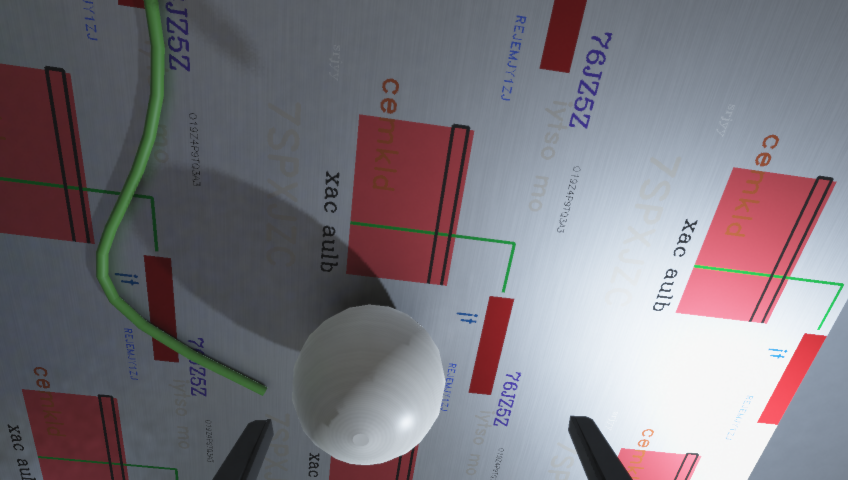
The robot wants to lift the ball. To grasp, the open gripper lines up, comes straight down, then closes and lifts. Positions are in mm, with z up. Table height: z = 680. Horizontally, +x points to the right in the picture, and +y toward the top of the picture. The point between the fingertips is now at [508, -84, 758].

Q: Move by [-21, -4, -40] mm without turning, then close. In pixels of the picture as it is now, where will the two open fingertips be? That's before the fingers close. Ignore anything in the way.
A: [251, 354] and [478, 352]

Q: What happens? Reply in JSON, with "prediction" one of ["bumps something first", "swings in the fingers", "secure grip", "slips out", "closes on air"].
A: {"prediction": "slips out"}

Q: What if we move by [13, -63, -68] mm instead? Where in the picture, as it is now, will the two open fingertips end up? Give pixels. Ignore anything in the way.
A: [359, 420] and [536, 417]

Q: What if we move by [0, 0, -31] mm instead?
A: [299, 358] and [540, 356]
